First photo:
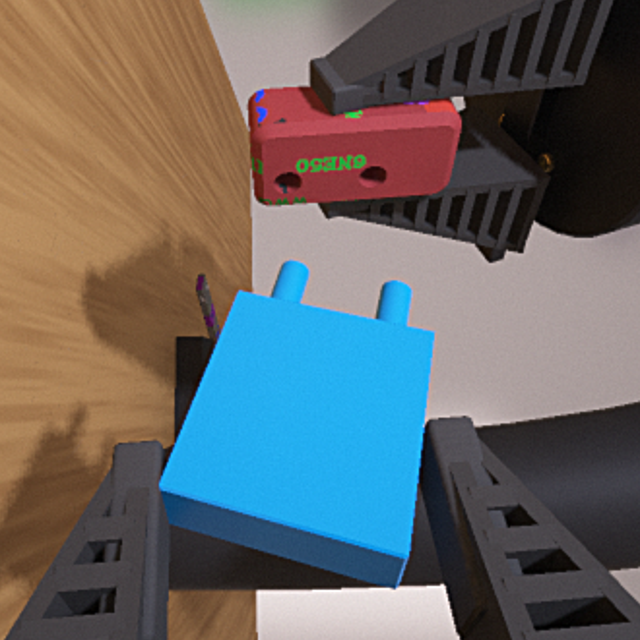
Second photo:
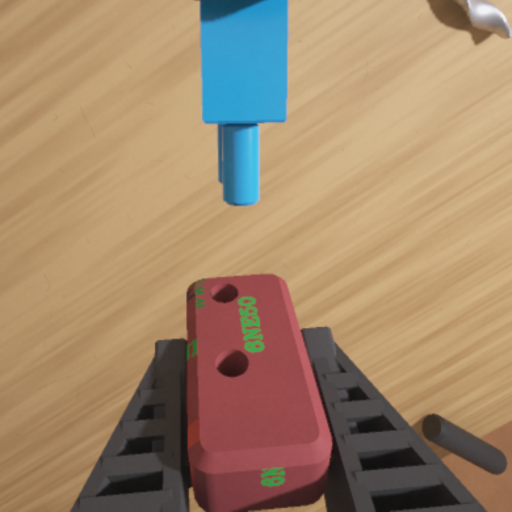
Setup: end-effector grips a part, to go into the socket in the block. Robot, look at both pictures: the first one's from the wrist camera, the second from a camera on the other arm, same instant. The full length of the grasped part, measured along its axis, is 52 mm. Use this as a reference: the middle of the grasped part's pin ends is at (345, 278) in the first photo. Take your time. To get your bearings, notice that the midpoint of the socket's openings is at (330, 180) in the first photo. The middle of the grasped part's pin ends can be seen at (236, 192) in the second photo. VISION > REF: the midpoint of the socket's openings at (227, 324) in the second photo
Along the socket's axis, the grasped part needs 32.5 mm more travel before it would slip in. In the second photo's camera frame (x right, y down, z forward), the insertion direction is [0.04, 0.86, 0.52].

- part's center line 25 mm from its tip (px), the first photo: (318, 383)
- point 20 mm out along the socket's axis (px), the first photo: (344, 241)
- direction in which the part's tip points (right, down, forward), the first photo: [0.27, -0.65, 0.71]
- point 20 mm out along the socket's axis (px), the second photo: (225, 252)
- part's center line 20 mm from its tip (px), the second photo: (235, 81)
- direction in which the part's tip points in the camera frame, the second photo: [0.02, 0.98, 0.19]
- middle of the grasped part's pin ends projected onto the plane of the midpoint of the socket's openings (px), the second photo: (239, 317)
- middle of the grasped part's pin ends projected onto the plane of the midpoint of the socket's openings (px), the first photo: (322, 172)

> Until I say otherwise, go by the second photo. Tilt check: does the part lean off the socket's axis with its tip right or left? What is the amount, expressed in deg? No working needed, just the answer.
1° left

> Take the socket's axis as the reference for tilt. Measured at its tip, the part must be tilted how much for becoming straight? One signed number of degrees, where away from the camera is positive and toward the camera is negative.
+20°

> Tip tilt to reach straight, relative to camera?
20° away from the camera.

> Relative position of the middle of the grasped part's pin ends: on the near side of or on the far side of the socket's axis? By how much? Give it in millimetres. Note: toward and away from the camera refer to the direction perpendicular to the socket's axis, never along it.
2 mm to the far side

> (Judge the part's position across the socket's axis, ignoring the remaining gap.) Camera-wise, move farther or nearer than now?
Nearer

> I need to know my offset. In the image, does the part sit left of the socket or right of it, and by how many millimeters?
Right of it, 3 mm
